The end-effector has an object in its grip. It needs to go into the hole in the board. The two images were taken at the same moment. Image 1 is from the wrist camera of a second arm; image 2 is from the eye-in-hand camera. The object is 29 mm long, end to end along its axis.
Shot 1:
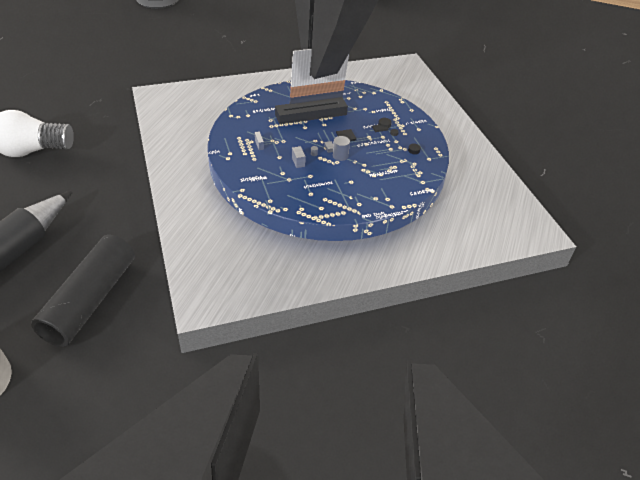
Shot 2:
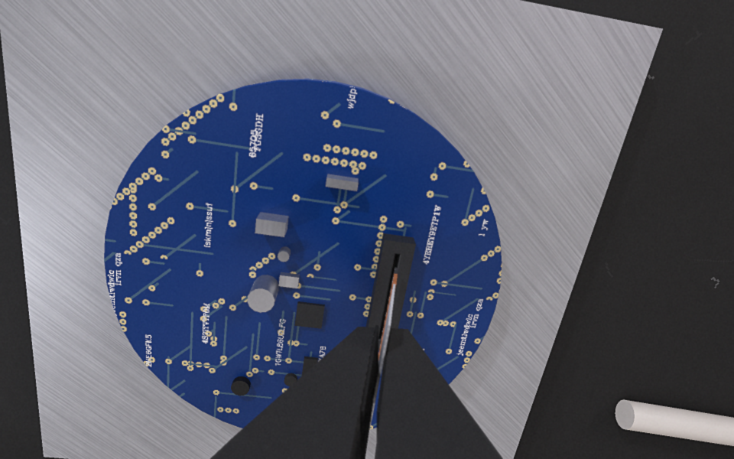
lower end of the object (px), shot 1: (316, 100)
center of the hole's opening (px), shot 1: (311, 105)
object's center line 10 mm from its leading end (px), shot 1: (318, 83)
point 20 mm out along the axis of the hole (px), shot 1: (313, 67)
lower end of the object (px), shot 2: (388, 311)
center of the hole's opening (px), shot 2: (388, 298)
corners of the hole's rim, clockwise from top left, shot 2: (395, 254), (400, 254), (383, 340), (378, 339)
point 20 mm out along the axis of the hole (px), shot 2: (395, 340)
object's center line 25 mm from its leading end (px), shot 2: (380, 367)
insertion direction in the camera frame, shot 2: [-0.05, -0.35, 0.94]
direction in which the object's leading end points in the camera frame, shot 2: [0.09, -0.32, 0.94]
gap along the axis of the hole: 2.8 mm
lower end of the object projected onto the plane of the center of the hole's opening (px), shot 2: (387, 306)
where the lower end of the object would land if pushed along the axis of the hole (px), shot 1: (316, 105)

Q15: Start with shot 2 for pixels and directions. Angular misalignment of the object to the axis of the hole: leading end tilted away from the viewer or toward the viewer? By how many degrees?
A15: away, 3 degrees

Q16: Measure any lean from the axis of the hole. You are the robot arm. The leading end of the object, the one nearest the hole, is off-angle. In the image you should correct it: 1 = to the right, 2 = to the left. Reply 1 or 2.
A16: 2

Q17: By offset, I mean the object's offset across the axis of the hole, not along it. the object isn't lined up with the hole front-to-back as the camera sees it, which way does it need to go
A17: forward, toward the camera

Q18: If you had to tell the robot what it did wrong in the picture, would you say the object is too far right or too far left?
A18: I'd say it's too far left.

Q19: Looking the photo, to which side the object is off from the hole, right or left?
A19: Left

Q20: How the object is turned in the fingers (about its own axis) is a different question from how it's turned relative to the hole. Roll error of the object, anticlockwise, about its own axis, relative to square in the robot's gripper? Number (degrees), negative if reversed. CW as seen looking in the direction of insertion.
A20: -9

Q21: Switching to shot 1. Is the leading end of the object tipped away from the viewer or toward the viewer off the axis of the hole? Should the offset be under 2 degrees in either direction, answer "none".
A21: away

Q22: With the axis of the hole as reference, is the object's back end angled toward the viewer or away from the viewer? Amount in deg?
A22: toward, 8 degrees
